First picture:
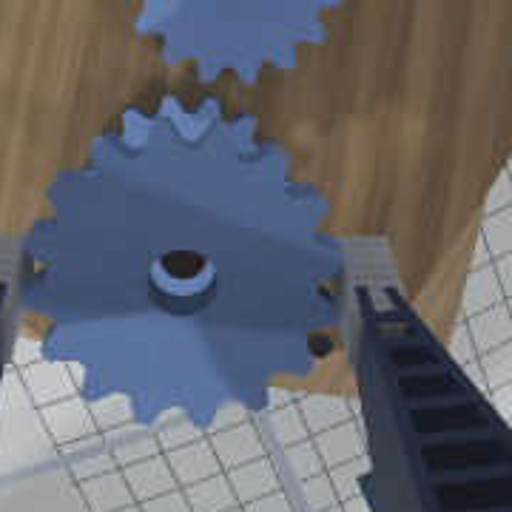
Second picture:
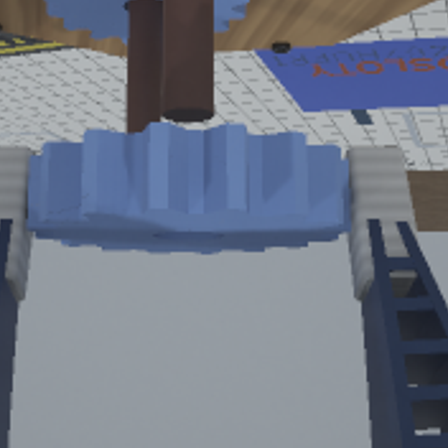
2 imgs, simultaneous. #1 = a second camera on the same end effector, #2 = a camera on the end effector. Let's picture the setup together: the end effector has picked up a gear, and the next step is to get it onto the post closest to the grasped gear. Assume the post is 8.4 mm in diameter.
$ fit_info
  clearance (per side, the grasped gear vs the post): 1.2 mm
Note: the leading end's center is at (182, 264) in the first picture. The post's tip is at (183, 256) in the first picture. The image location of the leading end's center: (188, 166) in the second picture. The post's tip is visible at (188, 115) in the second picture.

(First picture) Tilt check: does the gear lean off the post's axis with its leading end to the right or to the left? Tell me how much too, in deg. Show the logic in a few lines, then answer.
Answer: Leading end at (182, 264)
10 mm back along its center line: (182, 281)
If it were straight, that would be at (182, 281)
The difference has a component of 0.0 px to the left
At about 6.54 px/mm, that's 0.0 / 6.54 = 0.0 mm
Its rear end leans asin(0.0 / 10) = 0° that way
Answer: 0°
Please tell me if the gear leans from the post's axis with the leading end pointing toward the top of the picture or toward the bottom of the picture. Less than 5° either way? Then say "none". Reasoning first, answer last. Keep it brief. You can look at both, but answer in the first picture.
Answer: Leading end at (182, 264)
10 mm back along its center line: (182, 281)
If it were straight, that would be at (182, 281)
The difference has a component of 0.1 px toward the top of the picture
At about 6.11 px/mm, that's 0.1 / 6.11 = 0.0 mm
Its rear end leans asin(0.0 / 10) = 0° that way
Answer: none
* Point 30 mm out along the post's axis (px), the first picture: (182, 310)
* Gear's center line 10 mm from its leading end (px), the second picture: (188, 228)
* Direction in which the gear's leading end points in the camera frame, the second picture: [0.00, -0.98, 0.21]
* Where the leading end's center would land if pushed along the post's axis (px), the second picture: (188, 117)
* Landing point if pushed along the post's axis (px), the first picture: (183, 252)
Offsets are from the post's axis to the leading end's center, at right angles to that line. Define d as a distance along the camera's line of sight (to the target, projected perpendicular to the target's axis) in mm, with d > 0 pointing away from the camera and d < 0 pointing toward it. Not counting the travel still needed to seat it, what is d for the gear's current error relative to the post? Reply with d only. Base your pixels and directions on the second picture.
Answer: 0.8
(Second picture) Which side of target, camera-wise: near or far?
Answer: Far.
